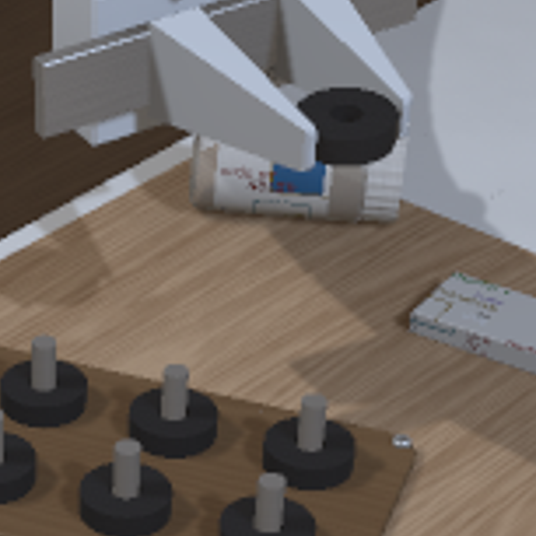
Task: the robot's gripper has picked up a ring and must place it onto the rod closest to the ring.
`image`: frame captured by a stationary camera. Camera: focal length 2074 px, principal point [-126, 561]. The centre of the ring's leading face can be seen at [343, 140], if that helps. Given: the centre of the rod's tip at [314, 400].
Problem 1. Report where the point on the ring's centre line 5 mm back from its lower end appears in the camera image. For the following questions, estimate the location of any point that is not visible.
[345, 124]

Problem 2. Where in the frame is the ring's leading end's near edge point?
[340, 167]

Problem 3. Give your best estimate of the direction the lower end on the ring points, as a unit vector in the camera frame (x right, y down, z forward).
[0.07, 0.73, 0.67]

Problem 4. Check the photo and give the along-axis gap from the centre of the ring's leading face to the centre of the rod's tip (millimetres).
86.2

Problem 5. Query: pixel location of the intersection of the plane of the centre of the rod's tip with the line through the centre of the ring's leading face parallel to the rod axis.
[314, 402]

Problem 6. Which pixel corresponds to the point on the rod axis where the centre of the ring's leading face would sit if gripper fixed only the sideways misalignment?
[344, 138]

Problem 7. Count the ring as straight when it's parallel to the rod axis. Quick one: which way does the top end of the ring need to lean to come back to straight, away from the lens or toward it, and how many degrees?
Away from the lens, 4.1°
